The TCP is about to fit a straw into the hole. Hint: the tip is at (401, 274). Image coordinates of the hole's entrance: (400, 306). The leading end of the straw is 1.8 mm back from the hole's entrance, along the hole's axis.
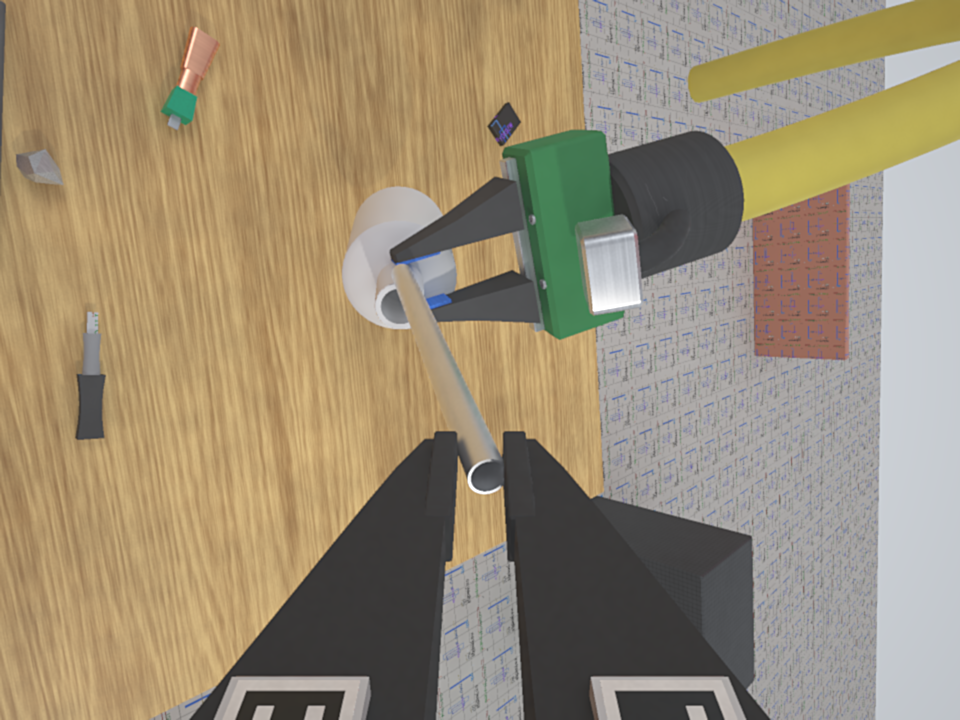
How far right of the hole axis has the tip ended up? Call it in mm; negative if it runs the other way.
0.9

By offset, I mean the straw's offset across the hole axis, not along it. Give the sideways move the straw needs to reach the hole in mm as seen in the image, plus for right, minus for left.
-0.9 mm

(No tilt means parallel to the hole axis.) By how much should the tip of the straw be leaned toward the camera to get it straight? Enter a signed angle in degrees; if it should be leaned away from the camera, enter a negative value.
2.4°

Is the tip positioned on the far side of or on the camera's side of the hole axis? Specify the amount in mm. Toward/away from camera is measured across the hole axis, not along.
Camera's side, 16.4 mm

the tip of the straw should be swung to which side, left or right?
right

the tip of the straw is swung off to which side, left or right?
left

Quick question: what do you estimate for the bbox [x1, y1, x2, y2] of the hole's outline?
[380, 288, 419, 324]

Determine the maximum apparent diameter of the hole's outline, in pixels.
39 px

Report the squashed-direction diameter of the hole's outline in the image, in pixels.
35 px

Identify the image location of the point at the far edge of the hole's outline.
(400, 324)

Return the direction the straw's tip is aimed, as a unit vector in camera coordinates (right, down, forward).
[-0.24, -0.41, 0.88]

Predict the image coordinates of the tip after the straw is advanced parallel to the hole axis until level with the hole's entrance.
(401, 272)

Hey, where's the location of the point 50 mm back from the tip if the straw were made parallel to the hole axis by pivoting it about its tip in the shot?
(402, 318)
